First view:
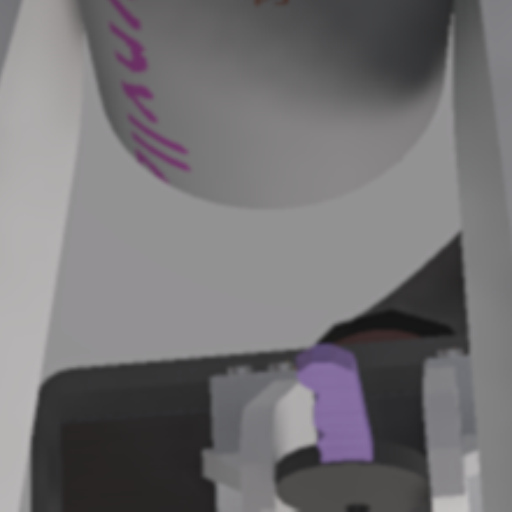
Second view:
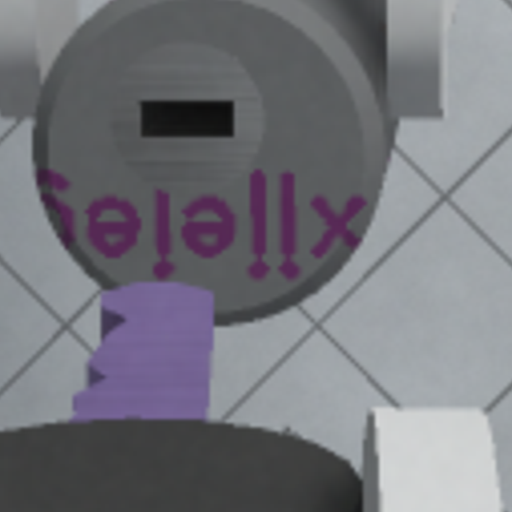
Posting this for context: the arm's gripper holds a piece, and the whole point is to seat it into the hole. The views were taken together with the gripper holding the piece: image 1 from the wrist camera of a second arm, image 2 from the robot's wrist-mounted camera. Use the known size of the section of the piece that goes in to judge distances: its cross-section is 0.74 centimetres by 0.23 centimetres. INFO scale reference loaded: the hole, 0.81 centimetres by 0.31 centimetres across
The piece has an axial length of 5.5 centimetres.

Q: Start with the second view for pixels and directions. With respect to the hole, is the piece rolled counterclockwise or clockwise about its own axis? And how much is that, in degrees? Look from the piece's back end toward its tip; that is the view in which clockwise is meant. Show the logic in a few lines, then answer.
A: Across its tip, its midline runs from (139, 299) to (174, 299)
Matched to the hole, that would run from (139, 299) to (174, 299)
So it's rolled about 0°
Answer: 0°
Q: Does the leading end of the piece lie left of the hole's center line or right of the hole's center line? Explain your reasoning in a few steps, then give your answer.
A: Tip at (156, 299), hole at (187, 119)
Gap along the axis ≈ 57.3 mm
Pushed straight in, it lands at (250, 140)
Its miss has a component of 62.7 px right
Scale that way ≈ 11.5 px/mm
Offset = 62.7 / 11.5 = 5.5 mm
Answer: right
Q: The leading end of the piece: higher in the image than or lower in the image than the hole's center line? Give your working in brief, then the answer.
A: Tip at (156, 299), hole at (187, 119)
Gap along the axis ≈ 57.3 mm
Pushed straight in, it lands at (250, 140)
Its miss has a component of 19.5 px down in the image
Scale that way ≈ 11.52 px/mm
Offset = 19.5 / 11.52 = 1.7 mm
Answer: lower
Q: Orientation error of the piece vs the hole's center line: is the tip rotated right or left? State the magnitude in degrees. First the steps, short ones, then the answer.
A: Tip at (156, 299)
30 mm back along its center line: (133, 438)
If it were straight, that would be at (75, 439)
The difference has a component of 57.2 px right
At about 19.18 px/mm, that's 57.2 / 19.18 = 3.0 mm
Its back end leans asin(3.0 / 30) = 6° that way, so its tip points left
Answer: left, 6°
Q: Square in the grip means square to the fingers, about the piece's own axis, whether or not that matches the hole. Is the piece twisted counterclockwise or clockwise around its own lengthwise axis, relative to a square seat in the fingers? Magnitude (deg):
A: counterclockwise, 2°
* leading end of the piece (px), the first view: (321, 353)
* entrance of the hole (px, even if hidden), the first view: (255, 98)
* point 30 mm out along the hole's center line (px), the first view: (267, 259)
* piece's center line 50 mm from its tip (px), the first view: (357, 496)
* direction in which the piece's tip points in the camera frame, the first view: [-0.10, -0.65, -0.76]
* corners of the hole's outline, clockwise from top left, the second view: (140, 101), (233, 101), (234, 137), (141, 137)
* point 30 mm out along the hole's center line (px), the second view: (135, 187)
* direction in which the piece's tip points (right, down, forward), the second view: [0.00, -0.30, 0.95]
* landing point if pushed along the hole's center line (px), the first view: (316, 81)
